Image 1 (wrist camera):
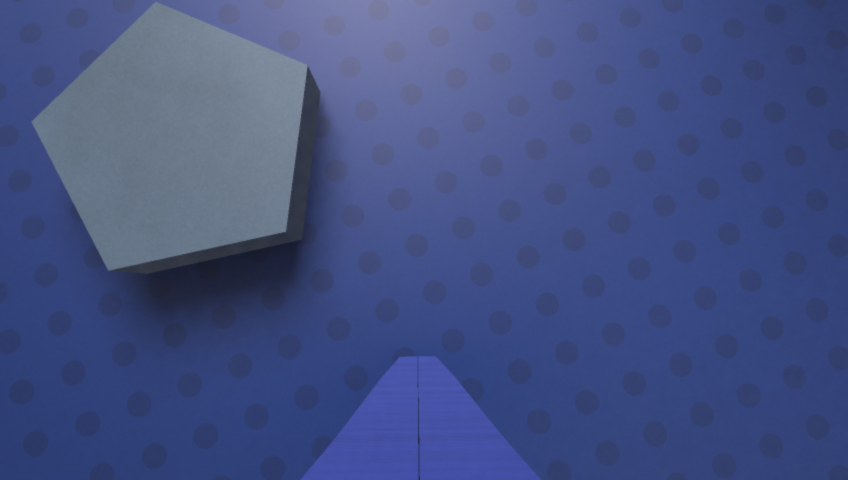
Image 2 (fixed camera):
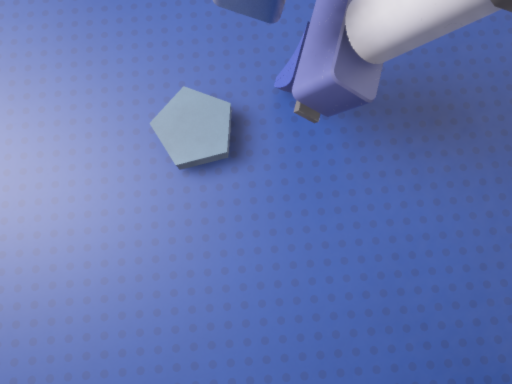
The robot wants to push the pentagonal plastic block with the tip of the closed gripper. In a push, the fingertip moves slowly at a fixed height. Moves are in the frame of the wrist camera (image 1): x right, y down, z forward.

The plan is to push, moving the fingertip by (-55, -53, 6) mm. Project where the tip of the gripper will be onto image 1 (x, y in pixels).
(212, 163)

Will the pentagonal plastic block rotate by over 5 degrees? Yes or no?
No

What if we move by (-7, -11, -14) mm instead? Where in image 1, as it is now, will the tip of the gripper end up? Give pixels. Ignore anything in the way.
(386, 334)
